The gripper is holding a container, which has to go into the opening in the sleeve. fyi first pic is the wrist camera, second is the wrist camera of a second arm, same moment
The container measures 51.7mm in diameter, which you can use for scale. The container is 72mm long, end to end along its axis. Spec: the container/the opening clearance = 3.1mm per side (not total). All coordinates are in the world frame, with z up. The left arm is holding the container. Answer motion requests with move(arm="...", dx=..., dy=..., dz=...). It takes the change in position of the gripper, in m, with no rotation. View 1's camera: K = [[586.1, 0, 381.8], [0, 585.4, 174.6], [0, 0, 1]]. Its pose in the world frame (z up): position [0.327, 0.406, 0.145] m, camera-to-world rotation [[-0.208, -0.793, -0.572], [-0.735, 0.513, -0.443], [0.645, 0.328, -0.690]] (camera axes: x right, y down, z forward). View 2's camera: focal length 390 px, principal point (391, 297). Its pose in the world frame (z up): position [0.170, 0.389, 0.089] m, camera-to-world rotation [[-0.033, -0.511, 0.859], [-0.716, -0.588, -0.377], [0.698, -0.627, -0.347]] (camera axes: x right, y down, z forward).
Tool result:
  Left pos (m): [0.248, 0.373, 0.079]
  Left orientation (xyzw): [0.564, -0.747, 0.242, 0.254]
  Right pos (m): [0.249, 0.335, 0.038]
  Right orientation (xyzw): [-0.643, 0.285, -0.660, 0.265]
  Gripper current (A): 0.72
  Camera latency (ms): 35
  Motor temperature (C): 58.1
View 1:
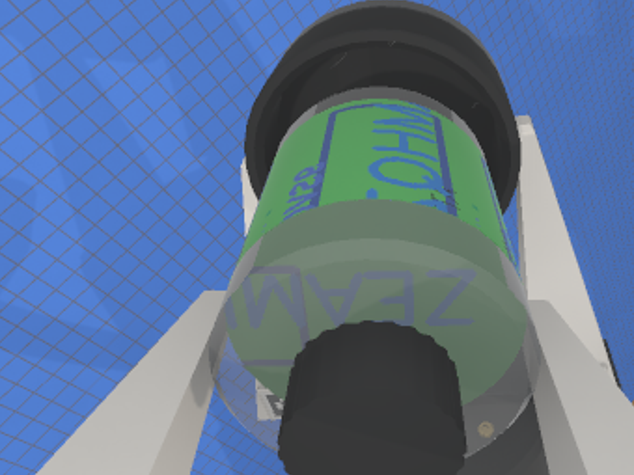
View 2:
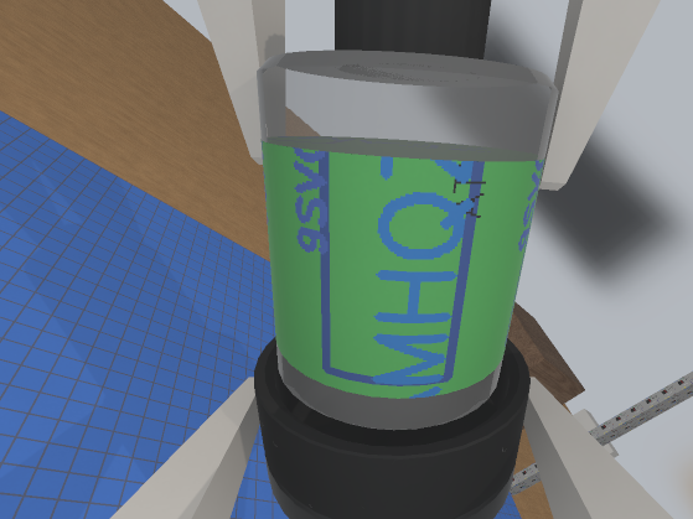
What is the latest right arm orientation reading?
[-0.643, 0.285, -0.660, 0.265]
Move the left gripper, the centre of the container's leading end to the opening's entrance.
move(arm="left", dx=0.004, dy=-0.002, dz=-0.001)
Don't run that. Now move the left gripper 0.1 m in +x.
move(arm="left", dx=0.100, dy=0.000, dz=0.000)
